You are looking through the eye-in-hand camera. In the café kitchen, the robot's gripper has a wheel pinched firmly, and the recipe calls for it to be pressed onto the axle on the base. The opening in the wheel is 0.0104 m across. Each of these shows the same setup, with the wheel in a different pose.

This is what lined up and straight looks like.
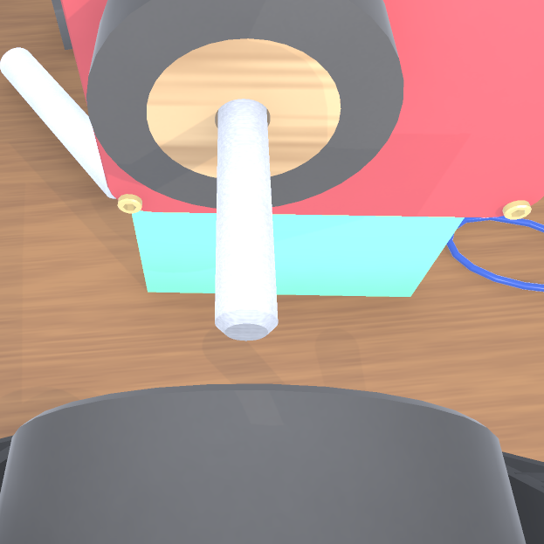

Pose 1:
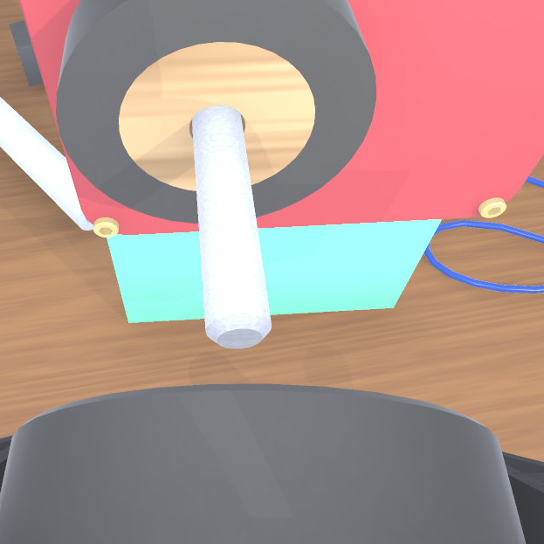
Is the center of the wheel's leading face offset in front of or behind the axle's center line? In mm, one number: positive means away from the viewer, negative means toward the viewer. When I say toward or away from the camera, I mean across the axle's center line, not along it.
+4

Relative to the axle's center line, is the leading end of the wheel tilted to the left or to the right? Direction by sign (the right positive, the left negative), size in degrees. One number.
+5

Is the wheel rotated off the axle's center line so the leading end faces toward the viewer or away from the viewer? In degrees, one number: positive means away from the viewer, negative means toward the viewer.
-3
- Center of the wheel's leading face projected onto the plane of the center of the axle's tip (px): (238, 351)

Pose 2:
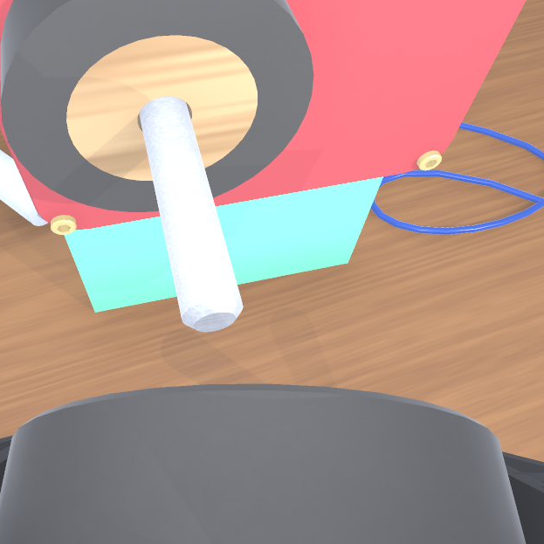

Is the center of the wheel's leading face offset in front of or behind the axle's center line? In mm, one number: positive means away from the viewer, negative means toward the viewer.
+1

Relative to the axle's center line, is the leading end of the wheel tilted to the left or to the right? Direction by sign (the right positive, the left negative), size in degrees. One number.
+14
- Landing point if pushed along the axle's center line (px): (216, 323)

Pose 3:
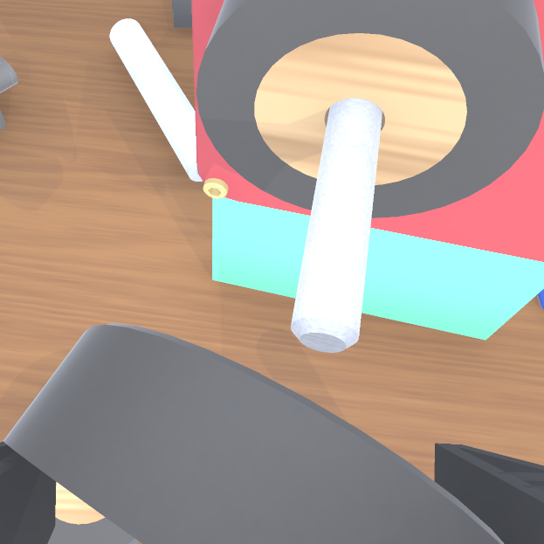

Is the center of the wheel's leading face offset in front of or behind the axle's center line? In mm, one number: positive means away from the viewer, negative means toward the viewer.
+3

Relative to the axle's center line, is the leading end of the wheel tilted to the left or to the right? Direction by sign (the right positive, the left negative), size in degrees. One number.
+16
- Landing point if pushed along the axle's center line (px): (294, 346)

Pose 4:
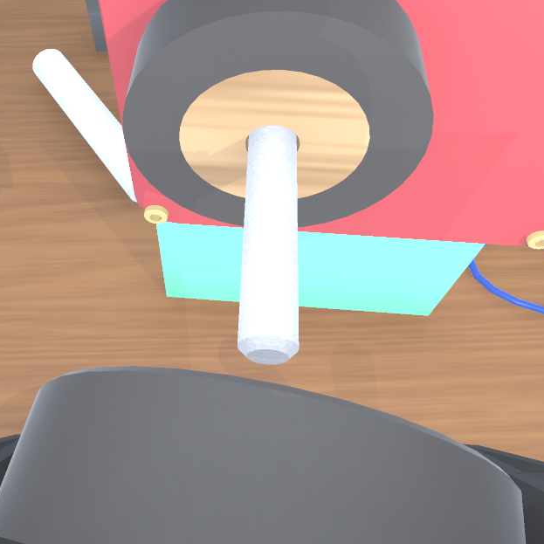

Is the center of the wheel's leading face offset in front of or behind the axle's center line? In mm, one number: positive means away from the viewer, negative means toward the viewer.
-5

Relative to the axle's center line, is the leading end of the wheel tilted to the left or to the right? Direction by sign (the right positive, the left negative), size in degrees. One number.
+8
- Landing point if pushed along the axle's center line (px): (263, 345)

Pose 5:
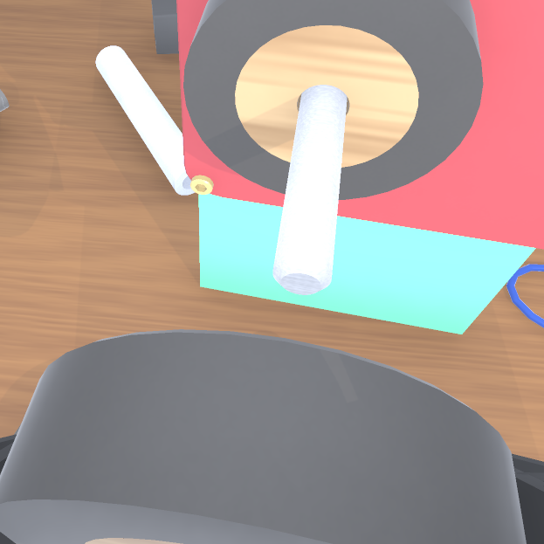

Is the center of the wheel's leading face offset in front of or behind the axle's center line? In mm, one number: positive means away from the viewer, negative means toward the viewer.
0

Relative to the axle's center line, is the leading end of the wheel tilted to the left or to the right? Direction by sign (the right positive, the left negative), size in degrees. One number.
-1

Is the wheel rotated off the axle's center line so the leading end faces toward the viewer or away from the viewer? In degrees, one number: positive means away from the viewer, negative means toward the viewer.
+3
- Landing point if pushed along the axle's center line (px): (282, 280)

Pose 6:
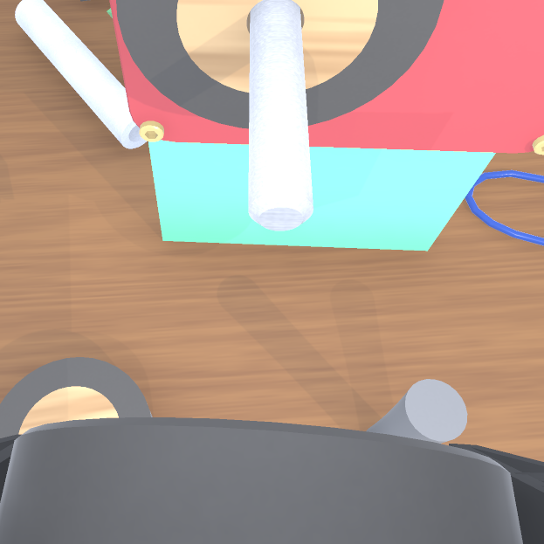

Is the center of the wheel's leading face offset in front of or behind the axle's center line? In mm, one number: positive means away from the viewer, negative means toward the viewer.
+9

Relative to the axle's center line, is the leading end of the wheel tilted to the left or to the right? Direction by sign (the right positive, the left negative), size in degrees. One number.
+2

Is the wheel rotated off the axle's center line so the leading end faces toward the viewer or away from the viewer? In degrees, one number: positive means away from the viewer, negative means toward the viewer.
-2
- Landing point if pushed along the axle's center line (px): (252, 250)

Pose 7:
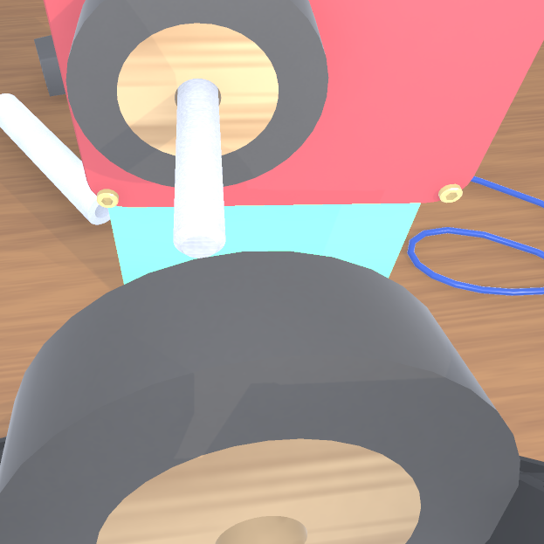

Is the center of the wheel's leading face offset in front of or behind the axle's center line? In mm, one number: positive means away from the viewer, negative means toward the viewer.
-1

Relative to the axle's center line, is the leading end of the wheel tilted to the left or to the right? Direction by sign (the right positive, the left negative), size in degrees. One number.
-6

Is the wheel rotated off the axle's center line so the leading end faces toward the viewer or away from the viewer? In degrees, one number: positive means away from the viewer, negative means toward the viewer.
+16
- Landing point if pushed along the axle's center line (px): (228, 241)
